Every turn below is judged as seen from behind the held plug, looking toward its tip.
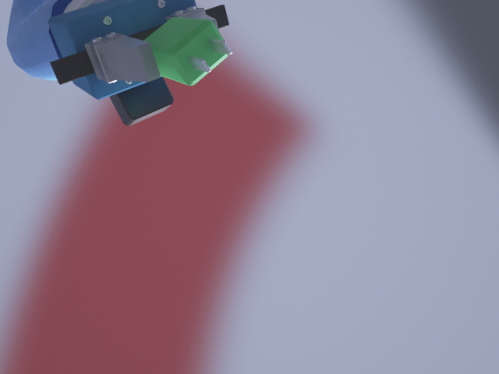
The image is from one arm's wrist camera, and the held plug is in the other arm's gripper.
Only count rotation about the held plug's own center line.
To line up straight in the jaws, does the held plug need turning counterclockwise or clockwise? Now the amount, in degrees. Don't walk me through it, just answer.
counterclockwise, 19 deg
